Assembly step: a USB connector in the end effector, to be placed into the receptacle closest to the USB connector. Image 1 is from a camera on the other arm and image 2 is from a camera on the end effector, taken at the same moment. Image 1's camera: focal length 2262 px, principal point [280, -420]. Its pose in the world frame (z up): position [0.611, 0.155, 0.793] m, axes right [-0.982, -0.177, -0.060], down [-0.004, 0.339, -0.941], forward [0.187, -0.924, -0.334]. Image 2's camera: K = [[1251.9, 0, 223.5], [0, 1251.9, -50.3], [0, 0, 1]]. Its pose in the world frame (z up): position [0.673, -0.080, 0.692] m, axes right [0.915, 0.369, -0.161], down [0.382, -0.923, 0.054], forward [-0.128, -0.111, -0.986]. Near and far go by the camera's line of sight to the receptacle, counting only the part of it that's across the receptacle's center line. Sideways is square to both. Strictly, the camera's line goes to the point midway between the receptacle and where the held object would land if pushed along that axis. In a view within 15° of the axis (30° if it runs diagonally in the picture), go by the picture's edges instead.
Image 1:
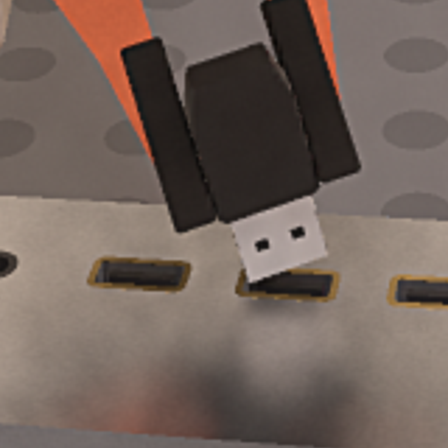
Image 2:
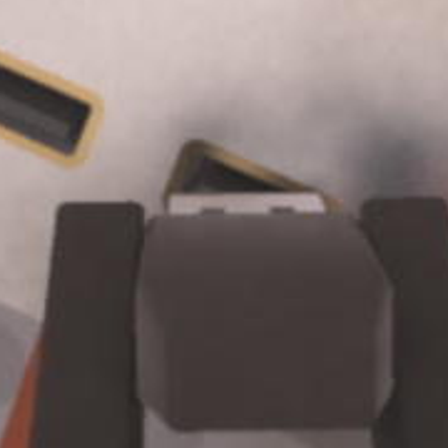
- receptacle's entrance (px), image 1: [287, 283]
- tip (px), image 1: [285, 260]
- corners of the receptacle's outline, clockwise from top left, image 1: [248, 269], [333, 275], [328, 297], [241, 292]
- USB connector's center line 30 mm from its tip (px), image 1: [235, 91]
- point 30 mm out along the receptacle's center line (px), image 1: [275, 102]
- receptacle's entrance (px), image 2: [251, 206]
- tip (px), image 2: [244, 221]
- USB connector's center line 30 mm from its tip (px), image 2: [266, 350]
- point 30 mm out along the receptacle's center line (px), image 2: [181, 334]
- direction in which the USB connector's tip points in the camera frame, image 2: [-0.02, -0.03, 1.00]
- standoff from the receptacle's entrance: 3.7 mm
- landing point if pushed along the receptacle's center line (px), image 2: [251, 209]
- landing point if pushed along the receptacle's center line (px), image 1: [287, 282]
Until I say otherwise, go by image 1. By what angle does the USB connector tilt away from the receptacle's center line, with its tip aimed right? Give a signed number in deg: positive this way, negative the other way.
10
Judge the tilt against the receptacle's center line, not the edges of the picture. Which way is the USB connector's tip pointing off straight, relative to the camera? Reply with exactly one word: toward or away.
away
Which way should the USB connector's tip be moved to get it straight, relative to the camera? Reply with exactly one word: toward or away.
toward
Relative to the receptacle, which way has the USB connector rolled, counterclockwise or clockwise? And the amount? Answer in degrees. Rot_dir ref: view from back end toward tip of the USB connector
counterclockwise, 23°
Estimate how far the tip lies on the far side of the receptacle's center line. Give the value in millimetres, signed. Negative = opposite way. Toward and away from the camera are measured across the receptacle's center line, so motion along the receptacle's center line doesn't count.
0.2
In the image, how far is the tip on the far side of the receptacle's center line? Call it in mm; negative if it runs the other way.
0.2
